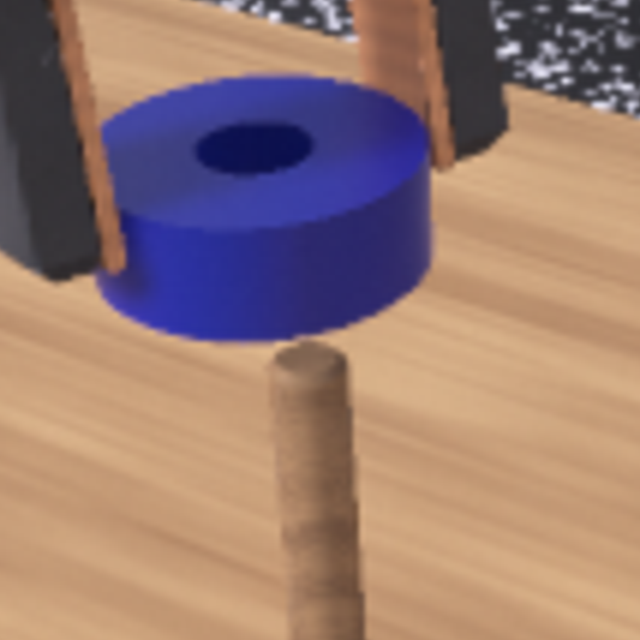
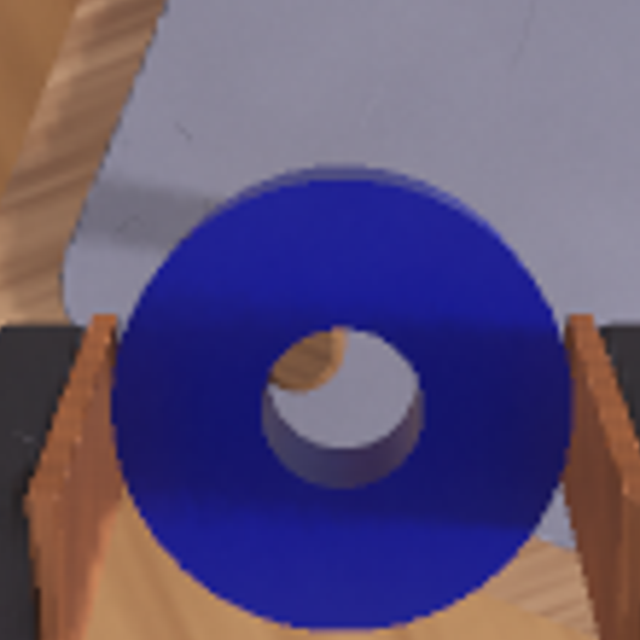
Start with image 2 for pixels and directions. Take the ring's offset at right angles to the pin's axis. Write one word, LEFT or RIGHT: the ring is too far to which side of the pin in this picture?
RIGHT

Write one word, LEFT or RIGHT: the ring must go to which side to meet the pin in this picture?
LEFT

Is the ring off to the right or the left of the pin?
It's off to the right.
